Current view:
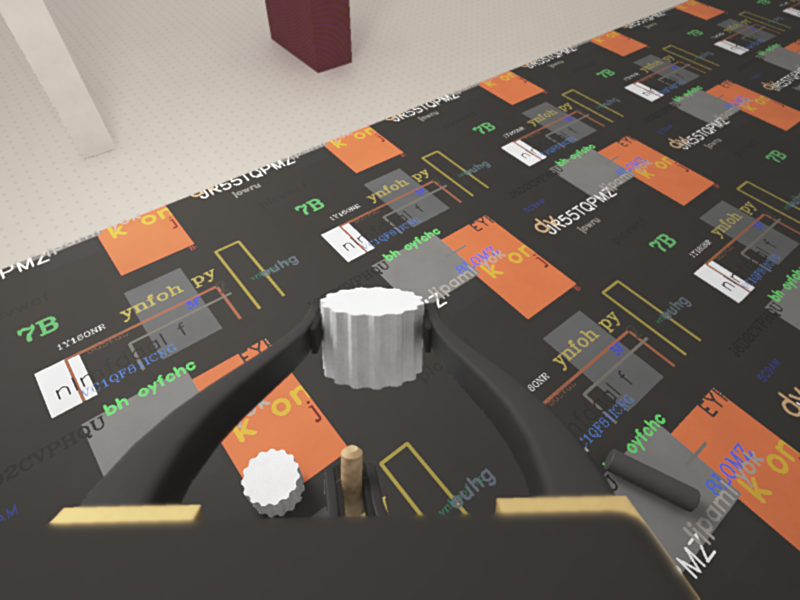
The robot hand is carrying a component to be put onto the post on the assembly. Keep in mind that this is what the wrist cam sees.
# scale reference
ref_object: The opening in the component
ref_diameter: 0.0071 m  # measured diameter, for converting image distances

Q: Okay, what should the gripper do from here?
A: Shift the component 6 mm left and 6 mm closer to the camera. Then push it straight on.

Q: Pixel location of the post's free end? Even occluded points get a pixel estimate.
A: [351, 448]

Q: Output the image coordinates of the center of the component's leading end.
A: [372, 367]

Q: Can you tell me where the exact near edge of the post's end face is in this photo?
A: [351, 451]

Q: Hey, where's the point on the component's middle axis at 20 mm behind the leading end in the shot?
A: [372, 306]

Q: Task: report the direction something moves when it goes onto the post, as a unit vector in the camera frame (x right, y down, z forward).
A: [-0.04, 0.96, 0.29]

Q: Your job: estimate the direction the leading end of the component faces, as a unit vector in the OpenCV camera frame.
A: [-0.01, 0.96, 0.29]

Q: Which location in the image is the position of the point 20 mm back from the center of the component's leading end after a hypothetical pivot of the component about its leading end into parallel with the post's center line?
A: [374, 306]

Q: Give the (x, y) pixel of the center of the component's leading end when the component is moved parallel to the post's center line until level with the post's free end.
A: [371, 437]

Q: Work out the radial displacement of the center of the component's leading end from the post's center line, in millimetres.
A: 9 mm

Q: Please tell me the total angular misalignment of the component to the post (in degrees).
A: 1°
